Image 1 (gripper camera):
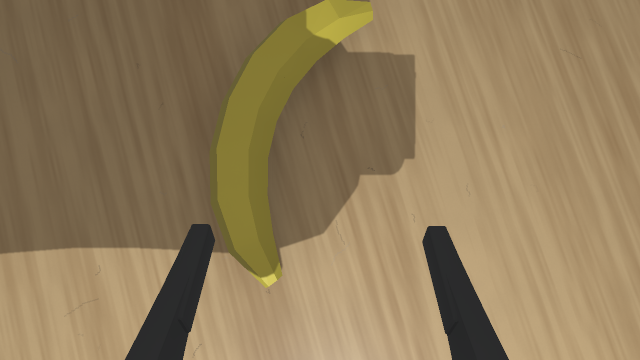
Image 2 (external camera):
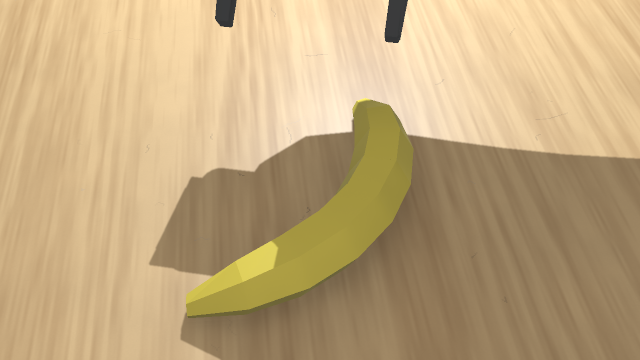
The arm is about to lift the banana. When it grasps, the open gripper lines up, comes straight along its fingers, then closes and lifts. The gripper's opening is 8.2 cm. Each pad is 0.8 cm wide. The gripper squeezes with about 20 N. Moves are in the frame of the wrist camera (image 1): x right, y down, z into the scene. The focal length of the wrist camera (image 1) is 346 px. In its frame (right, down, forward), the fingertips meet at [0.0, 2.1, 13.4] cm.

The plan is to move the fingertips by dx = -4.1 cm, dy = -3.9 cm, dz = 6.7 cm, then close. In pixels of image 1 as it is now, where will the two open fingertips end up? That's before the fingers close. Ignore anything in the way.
[179, 147] and [319, 148]

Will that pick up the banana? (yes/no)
yes

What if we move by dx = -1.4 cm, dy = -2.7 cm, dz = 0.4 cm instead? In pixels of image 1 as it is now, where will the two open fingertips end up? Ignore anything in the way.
[182, 163] and [387, 165]

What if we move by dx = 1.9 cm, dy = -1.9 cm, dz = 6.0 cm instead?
[279, 182] and [425, 183]

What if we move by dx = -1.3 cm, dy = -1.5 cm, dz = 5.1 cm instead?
[217, 189] and [370, 191]

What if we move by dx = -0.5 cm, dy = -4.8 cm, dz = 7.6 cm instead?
[243, 134] and [378, 135]

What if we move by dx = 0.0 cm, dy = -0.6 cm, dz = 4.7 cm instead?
[240, 206] and [397, 208]

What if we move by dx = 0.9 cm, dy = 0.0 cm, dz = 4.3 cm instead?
[256, 219] and [415, 220]

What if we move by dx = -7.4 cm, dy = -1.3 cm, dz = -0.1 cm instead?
[19, 199] and [232, 201]
